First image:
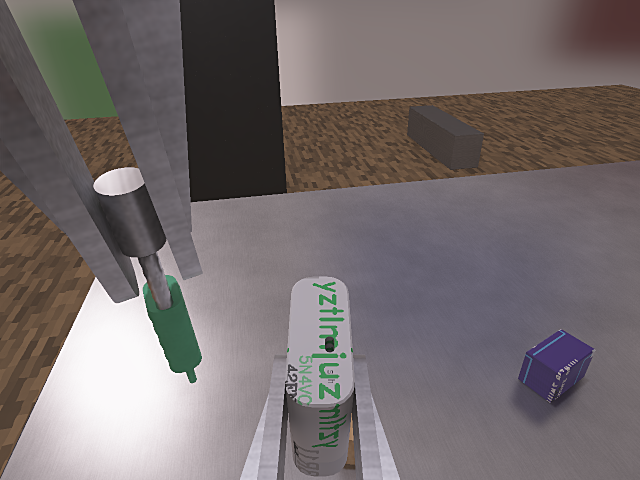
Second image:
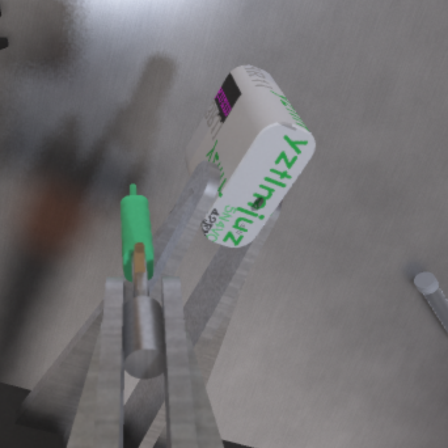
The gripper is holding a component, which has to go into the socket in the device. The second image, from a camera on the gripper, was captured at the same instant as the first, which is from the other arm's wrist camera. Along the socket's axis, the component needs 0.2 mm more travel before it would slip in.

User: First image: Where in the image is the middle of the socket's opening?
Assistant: (329, 344)

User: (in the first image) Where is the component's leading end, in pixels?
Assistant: (191, 376)

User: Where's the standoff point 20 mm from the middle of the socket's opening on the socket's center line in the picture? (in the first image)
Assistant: (331, 281)

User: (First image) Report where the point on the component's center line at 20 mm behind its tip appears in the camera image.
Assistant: (169, 313)

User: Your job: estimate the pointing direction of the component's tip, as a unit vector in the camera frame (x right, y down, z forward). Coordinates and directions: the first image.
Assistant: [0.00, 0.76, 0.65]

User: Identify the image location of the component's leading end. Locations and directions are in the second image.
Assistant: (133, 190)

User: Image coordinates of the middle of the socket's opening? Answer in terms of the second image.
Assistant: (257, 204)

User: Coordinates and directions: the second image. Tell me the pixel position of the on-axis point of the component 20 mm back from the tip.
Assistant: (137, 247)

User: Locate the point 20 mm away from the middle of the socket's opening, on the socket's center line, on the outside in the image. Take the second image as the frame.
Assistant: (281, 261)

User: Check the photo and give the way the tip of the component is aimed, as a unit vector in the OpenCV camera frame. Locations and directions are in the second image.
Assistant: [-0.04, -0.47, 0.88]

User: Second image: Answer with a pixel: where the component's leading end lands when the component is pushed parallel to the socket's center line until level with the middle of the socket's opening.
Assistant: (133, 189)

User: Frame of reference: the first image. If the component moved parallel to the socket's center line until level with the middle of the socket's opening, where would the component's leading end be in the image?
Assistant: (192, 376)

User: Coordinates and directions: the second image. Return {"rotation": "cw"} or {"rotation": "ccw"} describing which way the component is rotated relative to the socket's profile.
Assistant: {"rotation": "ccw"}

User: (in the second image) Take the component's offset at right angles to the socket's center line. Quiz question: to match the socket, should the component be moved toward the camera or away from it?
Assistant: Away from it

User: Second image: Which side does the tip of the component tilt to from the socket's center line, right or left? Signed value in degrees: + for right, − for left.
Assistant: 0

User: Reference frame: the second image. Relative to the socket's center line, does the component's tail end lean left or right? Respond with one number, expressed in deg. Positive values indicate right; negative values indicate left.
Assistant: 0
